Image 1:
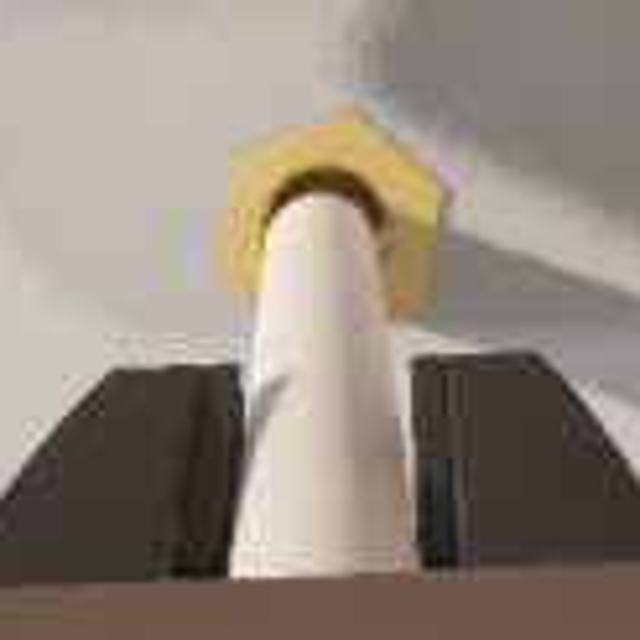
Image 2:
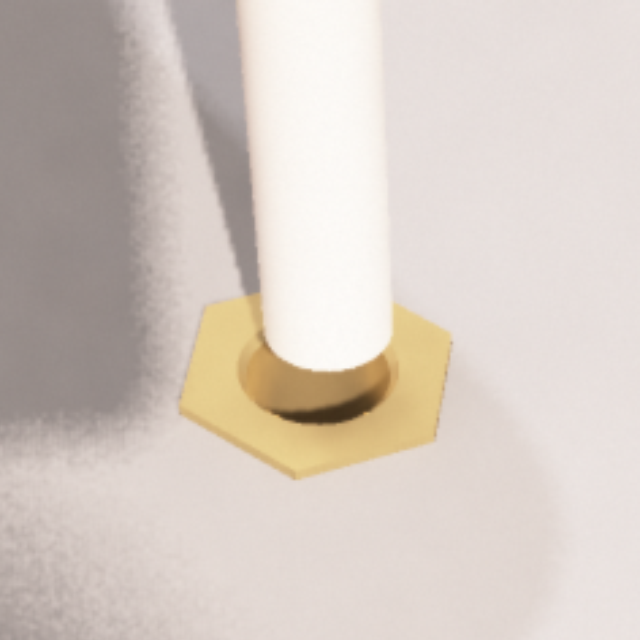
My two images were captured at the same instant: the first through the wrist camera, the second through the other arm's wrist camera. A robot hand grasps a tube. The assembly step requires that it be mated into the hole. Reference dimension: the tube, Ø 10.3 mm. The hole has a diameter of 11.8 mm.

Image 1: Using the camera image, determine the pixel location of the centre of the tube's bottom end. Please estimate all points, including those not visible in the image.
(320, 248)

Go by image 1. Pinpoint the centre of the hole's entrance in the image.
(327, 230)

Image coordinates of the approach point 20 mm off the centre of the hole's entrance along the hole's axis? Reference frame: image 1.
(320, 281)

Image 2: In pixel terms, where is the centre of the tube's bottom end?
(328, 328)

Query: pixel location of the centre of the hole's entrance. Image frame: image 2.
(318, 368)

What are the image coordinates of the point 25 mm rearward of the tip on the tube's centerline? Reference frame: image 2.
(312, 67)

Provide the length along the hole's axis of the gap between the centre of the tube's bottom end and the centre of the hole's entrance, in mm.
4.5 mm

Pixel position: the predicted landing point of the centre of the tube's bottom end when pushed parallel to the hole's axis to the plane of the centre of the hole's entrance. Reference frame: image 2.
(329, 369)

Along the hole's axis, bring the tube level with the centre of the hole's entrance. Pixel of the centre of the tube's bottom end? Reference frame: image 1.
(321, 237)

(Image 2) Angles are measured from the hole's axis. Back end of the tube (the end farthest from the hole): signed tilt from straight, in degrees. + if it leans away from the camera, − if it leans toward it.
2°

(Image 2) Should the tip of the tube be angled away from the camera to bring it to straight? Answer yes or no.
yes

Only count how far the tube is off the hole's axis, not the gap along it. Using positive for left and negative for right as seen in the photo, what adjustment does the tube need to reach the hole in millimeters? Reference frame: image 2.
+0.9 mm

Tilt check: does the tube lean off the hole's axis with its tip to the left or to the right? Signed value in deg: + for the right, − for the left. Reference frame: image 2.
1

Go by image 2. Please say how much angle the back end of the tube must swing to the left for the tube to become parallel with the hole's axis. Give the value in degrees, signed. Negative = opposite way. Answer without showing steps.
-1
